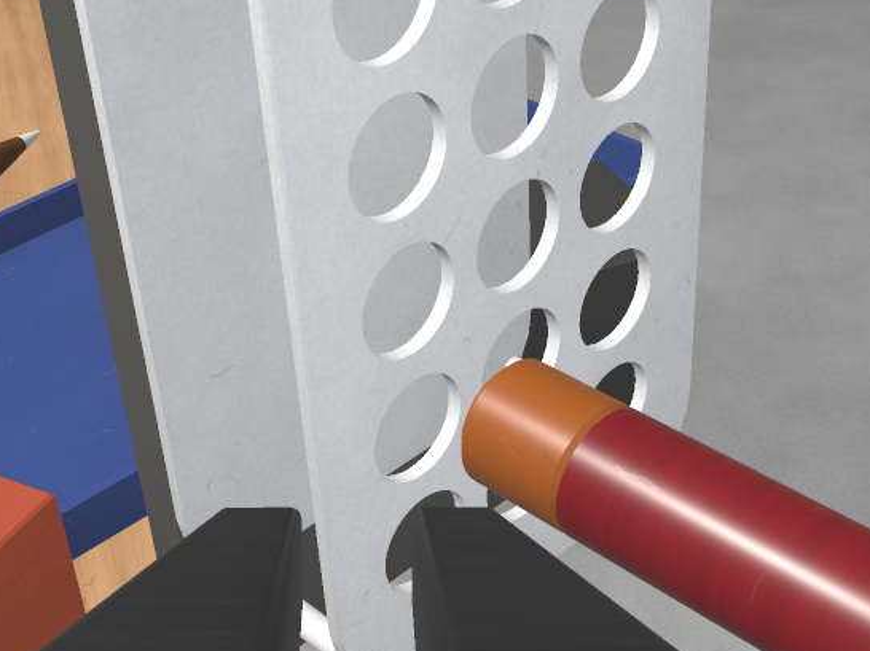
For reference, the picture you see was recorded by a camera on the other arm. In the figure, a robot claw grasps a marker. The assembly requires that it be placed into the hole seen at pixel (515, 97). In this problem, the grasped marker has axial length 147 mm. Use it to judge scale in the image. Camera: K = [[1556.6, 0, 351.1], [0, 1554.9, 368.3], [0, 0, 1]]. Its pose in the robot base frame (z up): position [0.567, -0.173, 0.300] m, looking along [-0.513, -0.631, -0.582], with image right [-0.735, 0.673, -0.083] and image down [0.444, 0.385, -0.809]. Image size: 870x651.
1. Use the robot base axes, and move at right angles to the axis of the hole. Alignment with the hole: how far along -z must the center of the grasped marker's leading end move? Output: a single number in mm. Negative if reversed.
-15

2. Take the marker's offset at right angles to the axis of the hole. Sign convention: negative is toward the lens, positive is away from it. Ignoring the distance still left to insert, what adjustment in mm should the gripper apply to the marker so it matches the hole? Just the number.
18

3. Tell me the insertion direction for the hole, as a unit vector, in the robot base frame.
[0.00, -1.00, 0.00]

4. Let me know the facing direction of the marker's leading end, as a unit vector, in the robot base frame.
[0.00, -1.00, 0.00]

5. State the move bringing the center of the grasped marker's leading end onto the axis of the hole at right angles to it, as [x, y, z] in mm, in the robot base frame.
[-37.1, 0.0, 15.4]

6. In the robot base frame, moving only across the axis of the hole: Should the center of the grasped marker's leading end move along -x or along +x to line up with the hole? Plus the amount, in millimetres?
-x, 37 mm

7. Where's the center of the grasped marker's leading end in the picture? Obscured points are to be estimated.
(502, 417)

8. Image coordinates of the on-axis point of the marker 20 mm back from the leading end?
(643, 495)

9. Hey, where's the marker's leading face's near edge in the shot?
(469, 408)

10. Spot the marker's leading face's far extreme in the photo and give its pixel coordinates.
(533, 427)

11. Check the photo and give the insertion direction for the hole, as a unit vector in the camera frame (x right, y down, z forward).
[-0.67, -0.38, 0.63]

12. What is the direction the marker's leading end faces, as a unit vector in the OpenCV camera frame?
[-0.67, -0.38, 0.63]

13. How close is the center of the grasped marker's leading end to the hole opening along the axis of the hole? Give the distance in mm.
32 mm

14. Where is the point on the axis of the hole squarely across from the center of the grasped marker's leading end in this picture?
(713, 171)

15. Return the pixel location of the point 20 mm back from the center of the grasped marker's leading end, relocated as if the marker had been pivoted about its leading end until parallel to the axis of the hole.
(643, 495)

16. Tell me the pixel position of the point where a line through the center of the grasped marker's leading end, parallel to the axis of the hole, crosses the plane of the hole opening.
(315, 315)
